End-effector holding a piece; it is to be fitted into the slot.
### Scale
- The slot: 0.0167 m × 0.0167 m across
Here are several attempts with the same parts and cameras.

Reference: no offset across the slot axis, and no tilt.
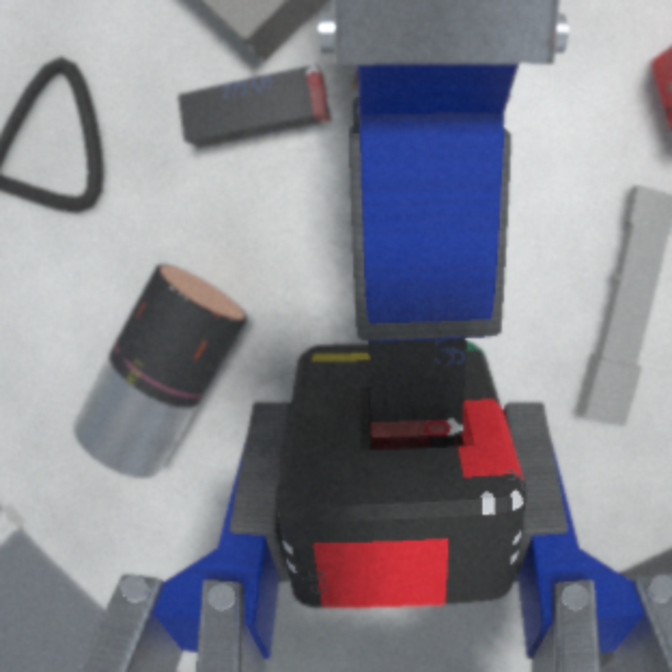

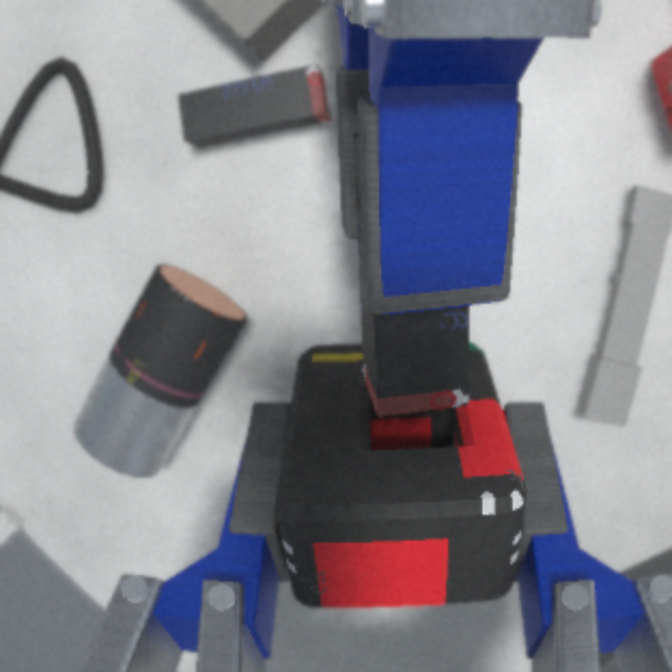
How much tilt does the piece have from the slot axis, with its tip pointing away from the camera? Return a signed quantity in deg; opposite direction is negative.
-6.3
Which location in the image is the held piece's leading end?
(413, 391)
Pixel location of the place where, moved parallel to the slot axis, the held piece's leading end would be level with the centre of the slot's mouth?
(413, 415)
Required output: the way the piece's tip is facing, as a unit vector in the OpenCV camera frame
[0.02, 0.96, 0.29]

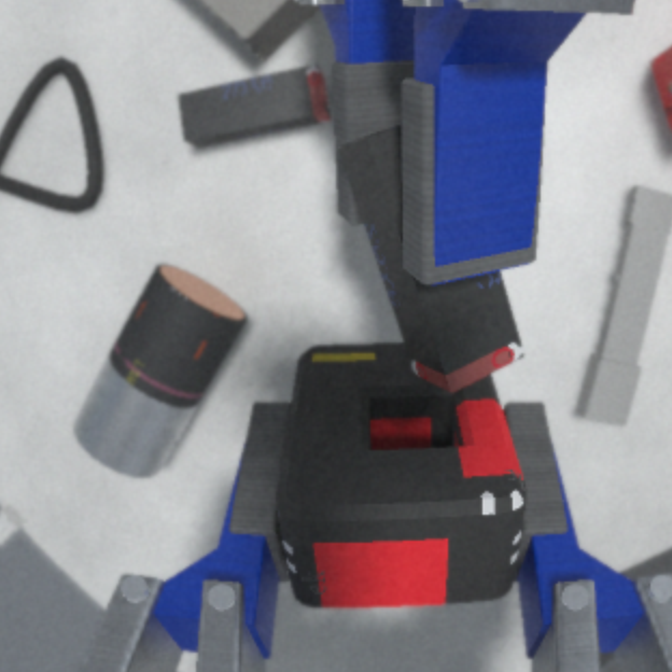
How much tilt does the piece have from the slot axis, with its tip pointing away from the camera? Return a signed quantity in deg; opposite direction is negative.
-11.0
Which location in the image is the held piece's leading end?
(468, 367)
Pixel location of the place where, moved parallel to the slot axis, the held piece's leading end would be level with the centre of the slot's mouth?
(467, 400)
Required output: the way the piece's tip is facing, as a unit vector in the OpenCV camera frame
[0.31, 0.93, 0.18]

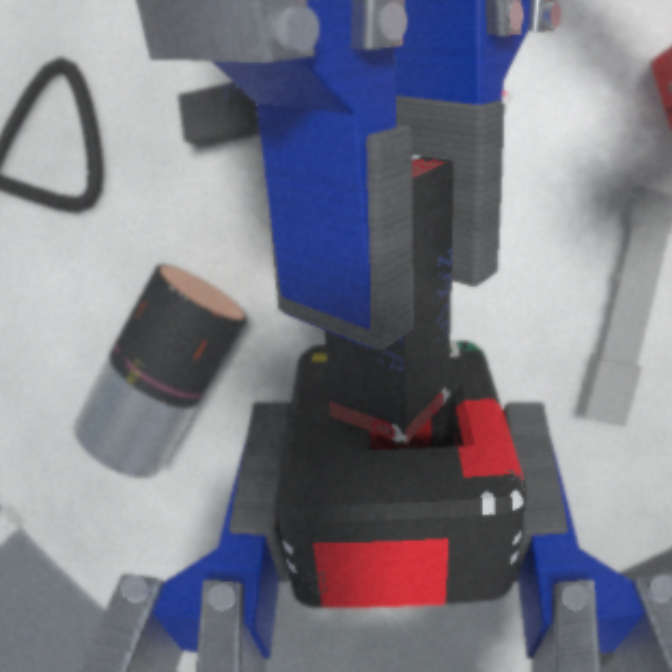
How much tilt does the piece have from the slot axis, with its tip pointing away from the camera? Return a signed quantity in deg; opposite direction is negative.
0.0
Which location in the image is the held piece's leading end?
(390, 409)
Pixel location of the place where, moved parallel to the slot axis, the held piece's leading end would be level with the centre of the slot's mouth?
(390, 415)
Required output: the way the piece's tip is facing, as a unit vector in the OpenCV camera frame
[0.01, 0.92, 0.40]

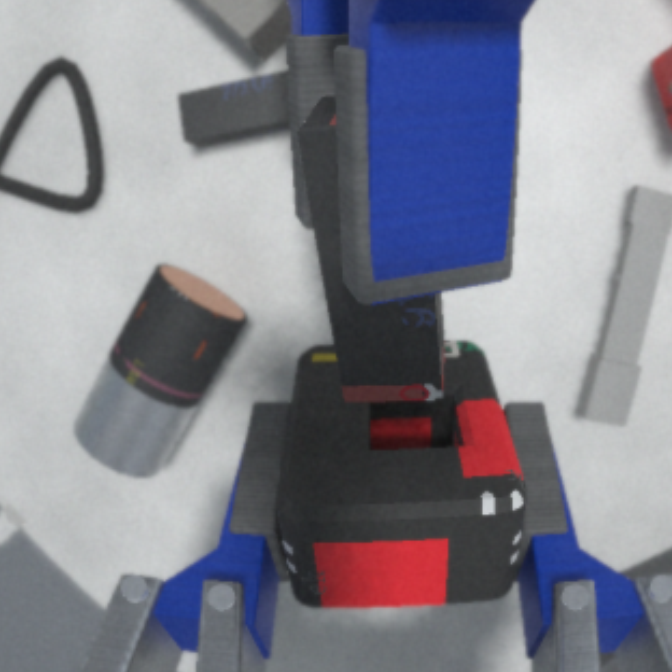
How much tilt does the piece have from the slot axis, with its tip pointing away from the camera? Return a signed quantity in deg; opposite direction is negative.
+6.1
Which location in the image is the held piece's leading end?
(397, 372)
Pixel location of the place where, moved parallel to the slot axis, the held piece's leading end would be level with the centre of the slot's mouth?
(398, 431)
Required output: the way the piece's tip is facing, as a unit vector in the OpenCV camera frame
[0.09, 0.87, 0.49]

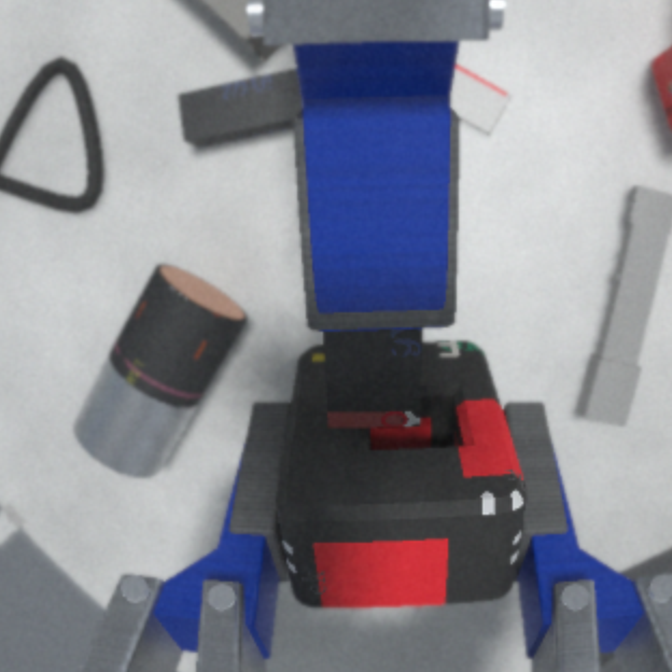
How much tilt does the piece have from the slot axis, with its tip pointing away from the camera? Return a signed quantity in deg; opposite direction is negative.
+1.1
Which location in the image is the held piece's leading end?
(373, 402)
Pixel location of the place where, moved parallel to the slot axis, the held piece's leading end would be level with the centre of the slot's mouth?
(374, 416)
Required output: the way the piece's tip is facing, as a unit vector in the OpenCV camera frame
[-0.01, 0.91, 0.42]

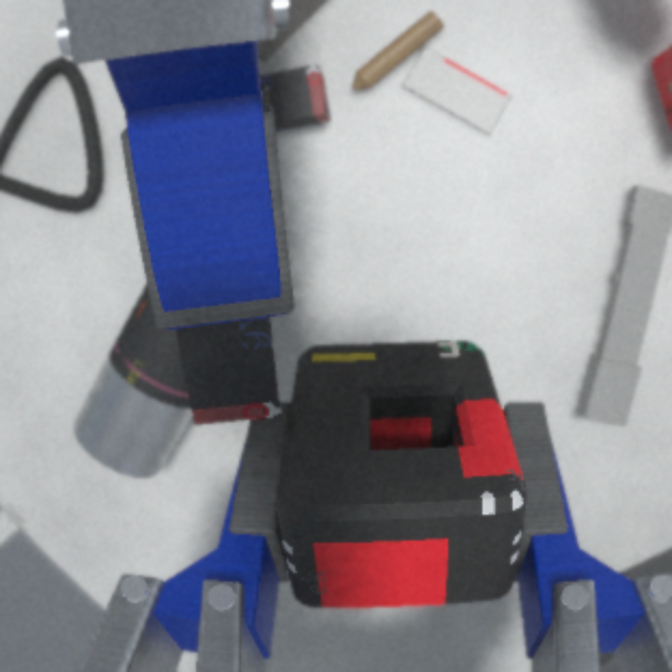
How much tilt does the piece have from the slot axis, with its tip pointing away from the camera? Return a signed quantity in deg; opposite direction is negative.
0.0
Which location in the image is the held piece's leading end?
(237, 398)
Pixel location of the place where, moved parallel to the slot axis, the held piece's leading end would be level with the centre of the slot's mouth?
(239, 411)
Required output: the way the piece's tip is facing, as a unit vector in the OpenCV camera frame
[0.01, 0.92, 0.40]

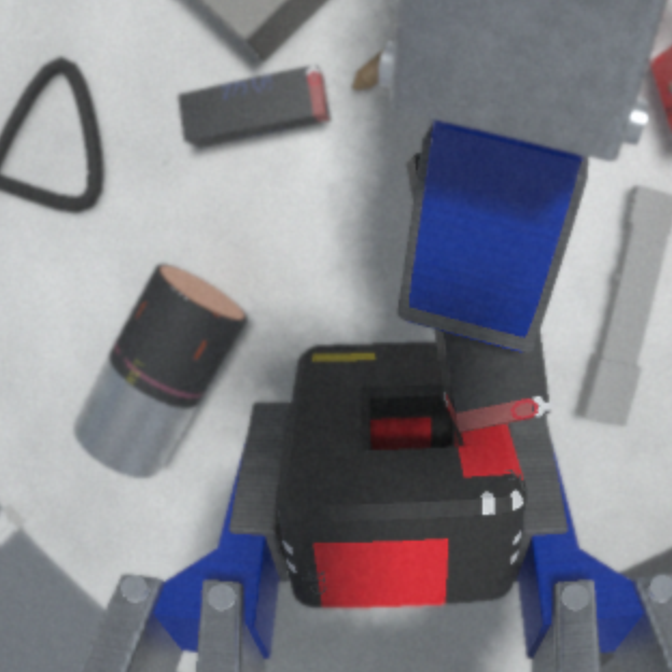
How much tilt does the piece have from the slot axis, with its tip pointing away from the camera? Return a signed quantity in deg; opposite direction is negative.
-16.9
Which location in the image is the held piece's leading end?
(495, 410)
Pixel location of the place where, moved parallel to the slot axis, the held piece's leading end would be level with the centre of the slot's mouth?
(494, 429)
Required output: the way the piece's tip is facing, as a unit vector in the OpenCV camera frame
[0.17, 0.98, 0.10]
